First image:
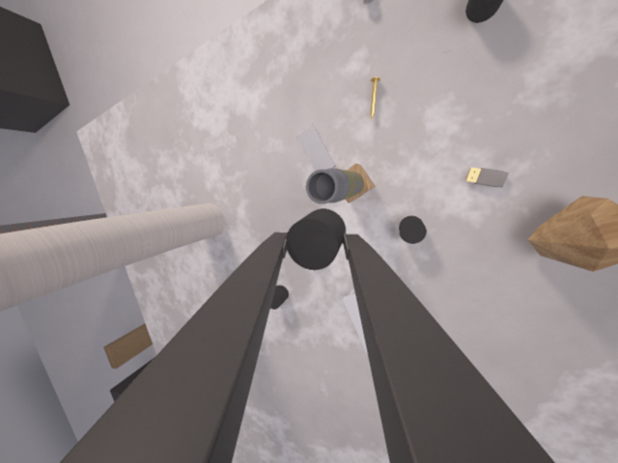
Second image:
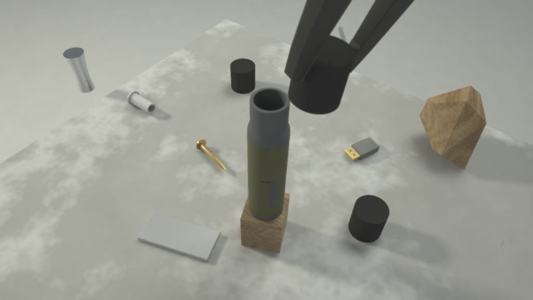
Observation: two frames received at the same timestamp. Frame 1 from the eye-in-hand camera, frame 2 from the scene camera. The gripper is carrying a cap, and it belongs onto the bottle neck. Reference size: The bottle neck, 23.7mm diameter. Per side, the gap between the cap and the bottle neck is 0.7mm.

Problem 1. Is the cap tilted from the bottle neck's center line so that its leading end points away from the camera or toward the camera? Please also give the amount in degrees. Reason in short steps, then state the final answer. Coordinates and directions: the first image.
Leading end at (324, 230)
20 mm back along its center line: (315, 239)
If it were straight, that would be at (313, 237)
The difference has a component of 1.7 px toward the camera
At about 1.65 px/mm, that's 1.7 / 1.65 = 1.0 mm
Its tail end leans asin(1.0 / 20) = 3° that way, so its leading end points away from the camera
Answer: 3° away
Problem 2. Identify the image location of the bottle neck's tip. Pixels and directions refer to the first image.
(321, 186)
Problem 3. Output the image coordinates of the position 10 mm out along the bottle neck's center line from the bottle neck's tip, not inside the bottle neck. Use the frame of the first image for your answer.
(316, 187)
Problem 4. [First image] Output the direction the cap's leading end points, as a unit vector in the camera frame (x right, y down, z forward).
[0.29, -0.27, 0.92]
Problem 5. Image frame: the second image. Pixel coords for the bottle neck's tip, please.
(269, 99)
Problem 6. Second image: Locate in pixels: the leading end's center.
(314, 97)
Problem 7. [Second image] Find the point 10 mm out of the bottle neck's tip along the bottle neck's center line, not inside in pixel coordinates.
(270, 86)
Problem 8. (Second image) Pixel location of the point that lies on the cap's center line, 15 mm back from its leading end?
(320, 74)
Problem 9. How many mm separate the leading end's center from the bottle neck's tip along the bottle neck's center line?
15.1 mm
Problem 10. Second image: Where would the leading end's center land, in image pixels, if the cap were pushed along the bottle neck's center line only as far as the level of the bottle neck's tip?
(311, 118)
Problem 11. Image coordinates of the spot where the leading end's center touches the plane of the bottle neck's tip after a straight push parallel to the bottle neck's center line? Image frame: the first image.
(331, 225)
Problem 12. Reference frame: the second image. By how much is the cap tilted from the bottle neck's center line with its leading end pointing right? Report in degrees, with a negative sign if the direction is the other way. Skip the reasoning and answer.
-5
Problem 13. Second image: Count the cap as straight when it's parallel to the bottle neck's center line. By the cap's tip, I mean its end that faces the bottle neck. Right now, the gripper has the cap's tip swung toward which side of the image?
Left
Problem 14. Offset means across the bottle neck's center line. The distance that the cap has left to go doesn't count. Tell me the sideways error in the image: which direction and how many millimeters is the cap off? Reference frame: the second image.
Right, 24.3 mm
